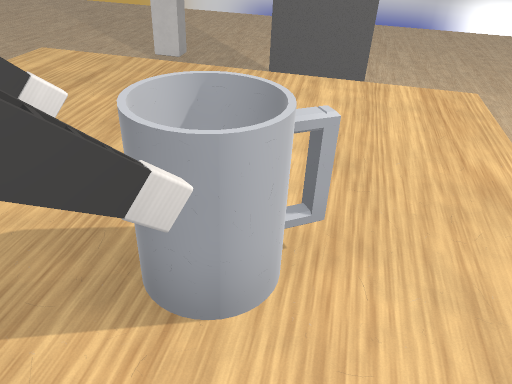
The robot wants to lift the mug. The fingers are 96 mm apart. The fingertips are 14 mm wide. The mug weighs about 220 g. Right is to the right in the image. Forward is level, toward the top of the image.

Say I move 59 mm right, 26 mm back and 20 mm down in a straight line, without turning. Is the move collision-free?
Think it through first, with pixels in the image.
Path of the gripper's tip: [104, 146] to [248, 231]
Height above the table: 82 mm to 62 mm
After 37 mm, a finger hits the mug at [130, 131].
Answer: No
